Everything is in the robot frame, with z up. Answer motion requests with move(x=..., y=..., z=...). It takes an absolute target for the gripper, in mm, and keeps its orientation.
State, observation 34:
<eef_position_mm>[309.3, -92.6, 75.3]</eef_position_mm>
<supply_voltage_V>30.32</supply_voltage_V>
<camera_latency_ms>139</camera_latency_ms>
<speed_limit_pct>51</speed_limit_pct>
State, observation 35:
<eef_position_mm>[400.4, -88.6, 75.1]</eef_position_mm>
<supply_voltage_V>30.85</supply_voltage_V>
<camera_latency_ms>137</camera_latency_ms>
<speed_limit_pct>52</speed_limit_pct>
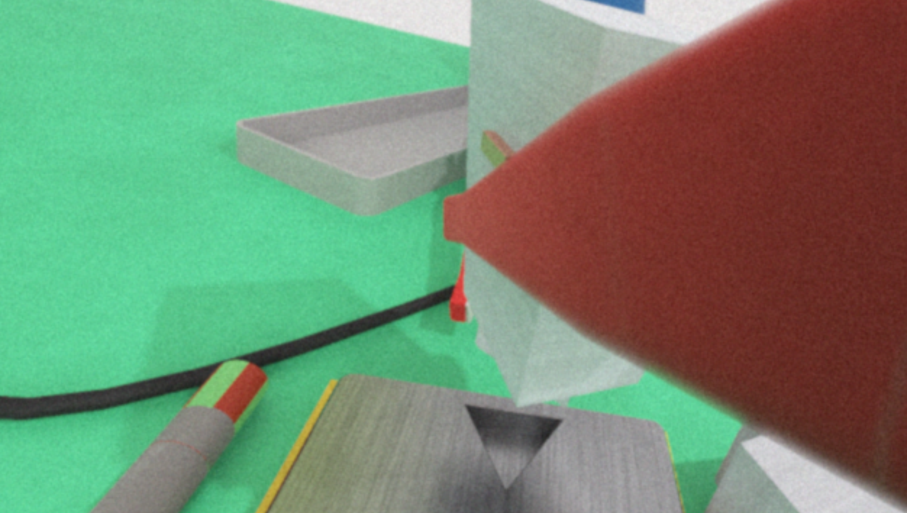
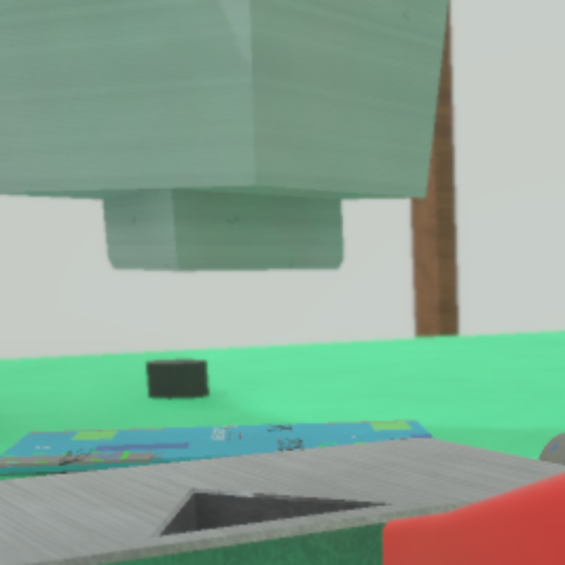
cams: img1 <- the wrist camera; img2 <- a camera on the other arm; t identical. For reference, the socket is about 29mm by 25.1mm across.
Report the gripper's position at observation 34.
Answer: [309.3, -92.6, 75.3]
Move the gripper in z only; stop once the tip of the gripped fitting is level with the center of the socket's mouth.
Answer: move(x=400.4, y=-88.6, z=46.9)
